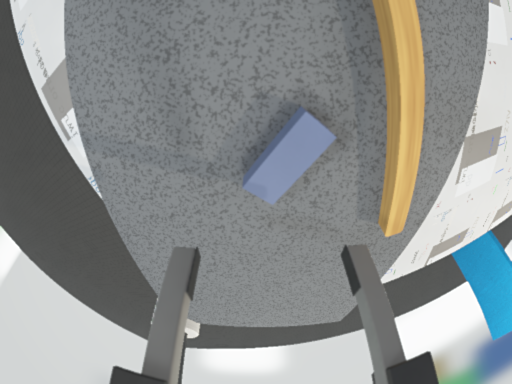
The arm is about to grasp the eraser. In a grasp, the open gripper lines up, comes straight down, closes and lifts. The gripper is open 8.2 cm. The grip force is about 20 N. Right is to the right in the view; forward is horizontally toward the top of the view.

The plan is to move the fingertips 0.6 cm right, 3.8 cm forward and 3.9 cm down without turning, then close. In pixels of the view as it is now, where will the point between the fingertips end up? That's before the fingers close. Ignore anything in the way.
[281, 158]

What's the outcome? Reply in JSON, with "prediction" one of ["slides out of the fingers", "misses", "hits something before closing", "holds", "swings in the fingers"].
{"prediction": "holds"}
